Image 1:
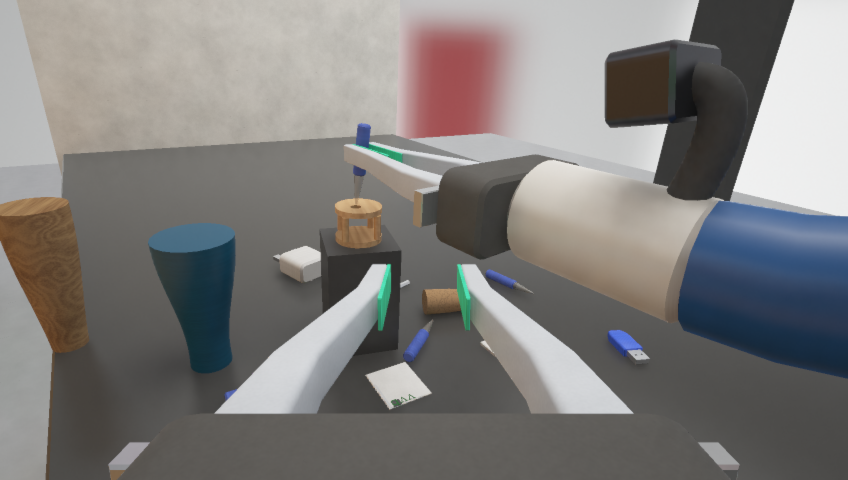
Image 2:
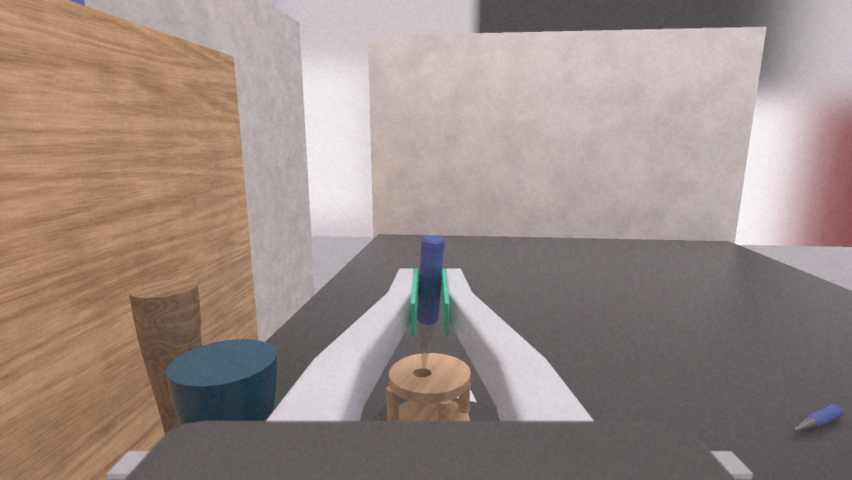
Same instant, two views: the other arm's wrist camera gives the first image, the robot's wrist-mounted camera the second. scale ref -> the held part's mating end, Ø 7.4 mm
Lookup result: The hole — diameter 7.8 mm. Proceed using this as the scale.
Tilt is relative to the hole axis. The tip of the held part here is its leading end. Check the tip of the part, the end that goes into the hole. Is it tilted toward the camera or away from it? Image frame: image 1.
Away from it

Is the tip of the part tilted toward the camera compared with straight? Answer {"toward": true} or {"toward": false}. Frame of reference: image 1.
{"toward": false}

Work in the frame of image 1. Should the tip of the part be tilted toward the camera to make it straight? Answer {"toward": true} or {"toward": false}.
{"toward": true}

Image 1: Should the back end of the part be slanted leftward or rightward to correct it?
It should be slanted leftward.
